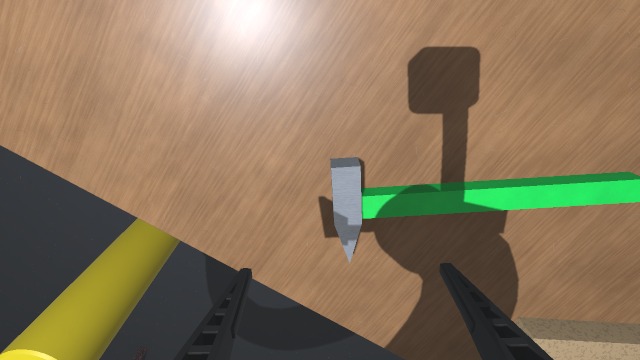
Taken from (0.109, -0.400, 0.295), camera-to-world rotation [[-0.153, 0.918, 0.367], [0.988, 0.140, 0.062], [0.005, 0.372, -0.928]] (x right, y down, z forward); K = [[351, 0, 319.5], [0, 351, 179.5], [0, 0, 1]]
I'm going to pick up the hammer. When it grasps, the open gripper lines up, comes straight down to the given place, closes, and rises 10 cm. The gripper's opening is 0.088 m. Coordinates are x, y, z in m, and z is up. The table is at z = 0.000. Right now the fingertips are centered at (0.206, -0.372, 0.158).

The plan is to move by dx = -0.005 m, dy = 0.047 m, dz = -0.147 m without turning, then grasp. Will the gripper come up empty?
Yes

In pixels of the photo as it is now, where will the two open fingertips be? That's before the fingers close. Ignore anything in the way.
(336, 169) and (438, 166)

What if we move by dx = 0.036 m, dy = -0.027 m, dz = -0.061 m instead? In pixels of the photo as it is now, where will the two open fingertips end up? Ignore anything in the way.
(223, 256) and (356, 252)

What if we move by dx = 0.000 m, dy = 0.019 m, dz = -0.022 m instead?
(294, 251) and (460, 246)

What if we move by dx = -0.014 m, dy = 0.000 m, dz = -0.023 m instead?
(261, 222) and (432, 218)

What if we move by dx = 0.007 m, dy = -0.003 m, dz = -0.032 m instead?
(255, 247) and (411, 243)

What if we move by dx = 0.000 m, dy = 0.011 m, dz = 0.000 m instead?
(275, 275) and (462, 270)

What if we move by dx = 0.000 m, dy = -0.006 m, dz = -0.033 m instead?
(252, 234) and (410, 230)

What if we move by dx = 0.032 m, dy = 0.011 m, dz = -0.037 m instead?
(276, 280) and (421, 276)

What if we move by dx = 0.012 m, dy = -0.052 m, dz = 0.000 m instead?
(140, 278) and (326, 274)
